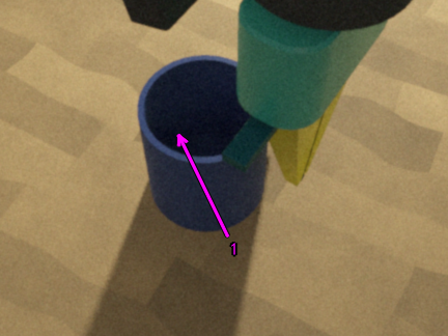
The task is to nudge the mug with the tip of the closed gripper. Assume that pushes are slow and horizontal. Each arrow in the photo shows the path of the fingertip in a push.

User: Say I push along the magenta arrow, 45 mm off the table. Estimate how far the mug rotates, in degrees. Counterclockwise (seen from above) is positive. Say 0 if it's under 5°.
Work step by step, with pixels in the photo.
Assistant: The push goes from (227, 235) to (179, 135).
In the photo, it goes mostly up.
The center of mass is at (213, 144). Projected to the push's height, it's at (212, 133).
The push's line passes left of the center of mass.
Pushing up, left of the center of mass, turns it clockwise.
Answer: -31
